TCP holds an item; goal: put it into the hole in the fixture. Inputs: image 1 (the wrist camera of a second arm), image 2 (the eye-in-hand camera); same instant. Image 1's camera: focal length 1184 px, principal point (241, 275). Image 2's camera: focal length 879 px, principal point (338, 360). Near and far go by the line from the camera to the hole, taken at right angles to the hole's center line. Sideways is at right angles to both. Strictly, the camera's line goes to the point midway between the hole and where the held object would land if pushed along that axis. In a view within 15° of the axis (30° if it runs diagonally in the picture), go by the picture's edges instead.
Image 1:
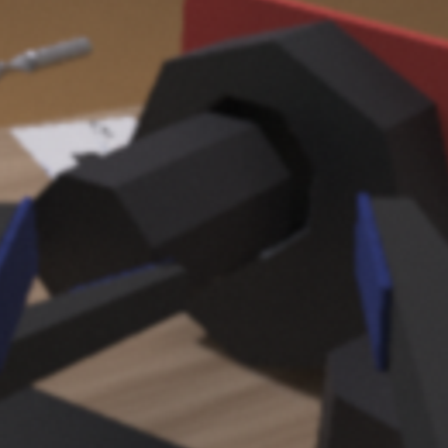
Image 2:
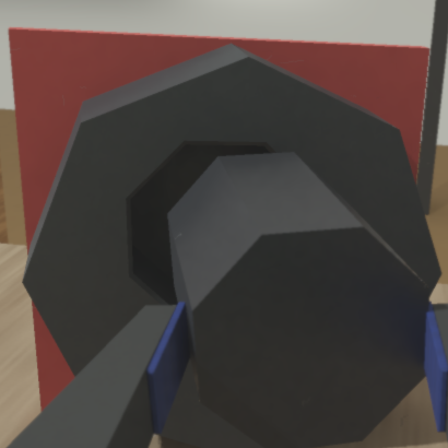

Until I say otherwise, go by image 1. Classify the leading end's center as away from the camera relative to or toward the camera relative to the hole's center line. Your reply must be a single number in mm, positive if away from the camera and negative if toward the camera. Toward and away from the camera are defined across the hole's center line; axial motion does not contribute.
-7

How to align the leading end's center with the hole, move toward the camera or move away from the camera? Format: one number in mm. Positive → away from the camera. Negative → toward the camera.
+7
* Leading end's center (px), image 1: (228, 187)
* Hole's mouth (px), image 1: (245, 176)
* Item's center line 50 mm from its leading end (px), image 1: (99, 252)
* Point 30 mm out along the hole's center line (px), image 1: (177, 210)
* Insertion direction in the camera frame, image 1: [0.58, -0.35, 0.74]
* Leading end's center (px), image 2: (260, 243)
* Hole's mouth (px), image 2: (224, 237)
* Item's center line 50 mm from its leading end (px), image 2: (310, 335)
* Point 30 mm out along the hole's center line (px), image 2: (243, 282)
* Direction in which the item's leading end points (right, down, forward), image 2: [-0.24, -0.42, 0.88]
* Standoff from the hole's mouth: 16 mm
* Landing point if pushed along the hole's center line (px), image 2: (249, 222)
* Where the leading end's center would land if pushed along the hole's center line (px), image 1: (263, 170)
